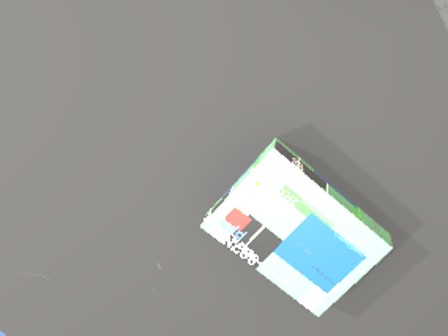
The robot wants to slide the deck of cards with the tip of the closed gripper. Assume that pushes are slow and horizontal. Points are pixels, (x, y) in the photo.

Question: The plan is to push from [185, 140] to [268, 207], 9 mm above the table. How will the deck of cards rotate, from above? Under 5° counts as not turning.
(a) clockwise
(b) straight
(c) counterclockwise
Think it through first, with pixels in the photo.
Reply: In the photo, it goes mostly right.
The center of mass is at [298, 230].
The push's line passes through the center of mass.
Pushing right, through the center of mass, slides it with almost no turn.
Answer: b
